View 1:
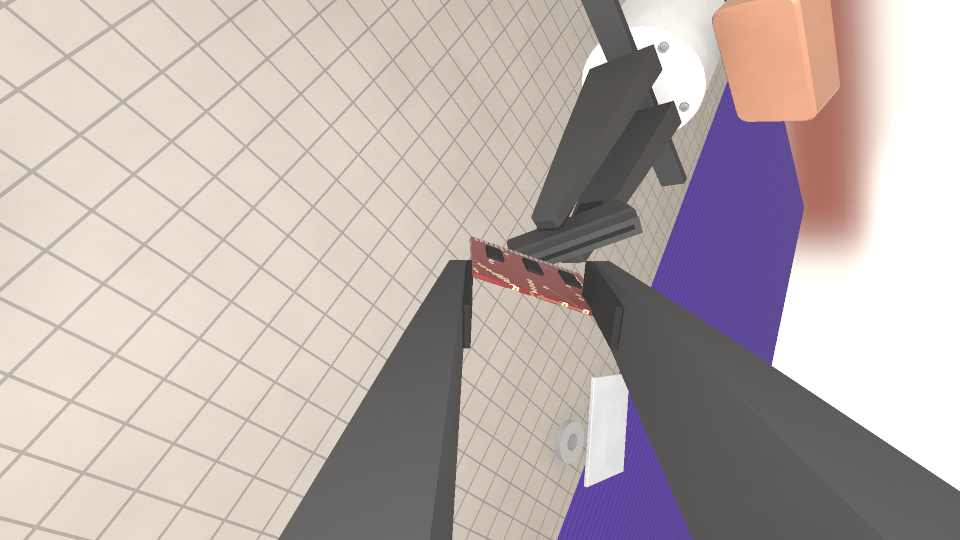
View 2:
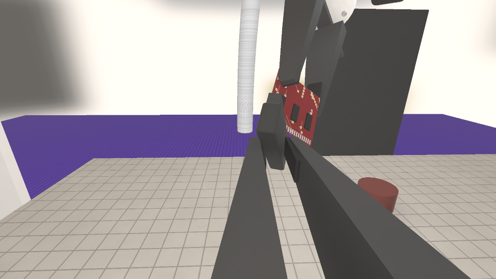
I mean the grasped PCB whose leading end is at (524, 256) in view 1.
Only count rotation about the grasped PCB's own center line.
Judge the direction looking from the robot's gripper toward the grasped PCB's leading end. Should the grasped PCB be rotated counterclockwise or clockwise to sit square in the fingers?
Counterclockwise
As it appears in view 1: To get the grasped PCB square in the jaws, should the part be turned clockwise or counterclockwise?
Counterclockwise
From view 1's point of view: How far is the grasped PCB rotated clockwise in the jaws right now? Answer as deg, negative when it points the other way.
19
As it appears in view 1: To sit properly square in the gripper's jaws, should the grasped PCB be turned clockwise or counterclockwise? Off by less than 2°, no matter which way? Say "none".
Counterclockwise
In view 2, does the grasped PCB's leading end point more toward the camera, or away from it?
Toward
